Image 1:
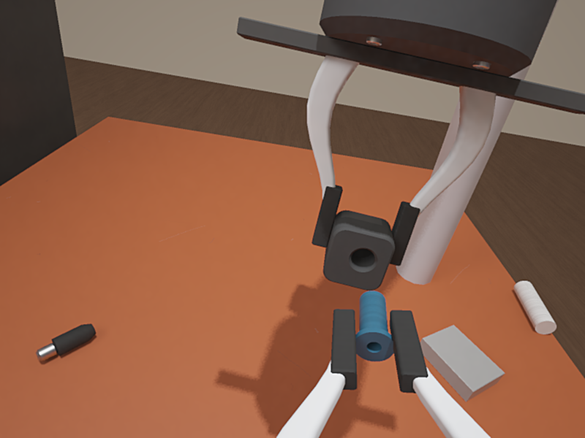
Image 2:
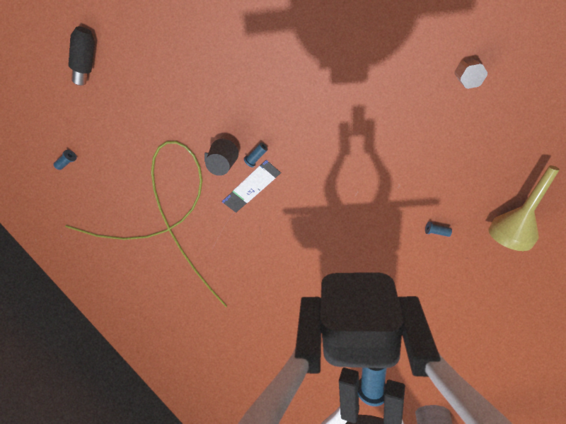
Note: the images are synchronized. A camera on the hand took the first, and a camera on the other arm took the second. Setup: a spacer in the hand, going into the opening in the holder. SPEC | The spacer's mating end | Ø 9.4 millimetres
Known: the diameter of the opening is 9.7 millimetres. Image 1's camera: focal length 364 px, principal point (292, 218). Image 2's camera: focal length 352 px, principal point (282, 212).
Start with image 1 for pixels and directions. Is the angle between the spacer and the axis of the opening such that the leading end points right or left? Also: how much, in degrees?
right, 2 deg
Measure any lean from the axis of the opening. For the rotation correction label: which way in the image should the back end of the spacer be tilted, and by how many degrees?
Right, 2°
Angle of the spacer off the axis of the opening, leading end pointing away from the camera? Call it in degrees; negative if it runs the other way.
-2
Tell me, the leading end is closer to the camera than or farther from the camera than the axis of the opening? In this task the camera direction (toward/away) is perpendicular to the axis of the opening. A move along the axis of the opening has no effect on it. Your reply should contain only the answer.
farther
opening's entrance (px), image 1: (363, 260)
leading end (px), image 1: (372, 301)
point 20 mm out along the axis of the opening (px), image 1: (364, 289)
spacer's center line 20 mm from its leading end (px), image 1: (373, 342)
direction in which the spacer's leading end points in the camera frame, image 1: [0.17, -0.46, 0.87]
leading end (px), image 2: (374, 359)
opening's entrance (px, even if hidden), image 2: (364, 338)
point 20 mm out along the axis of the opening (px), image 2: (364, 373)
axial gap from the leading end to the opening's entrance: 18.5 mm
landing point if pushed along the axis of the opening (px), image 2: (375, 326)
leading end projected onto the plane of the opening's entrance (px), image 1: (370, 273)
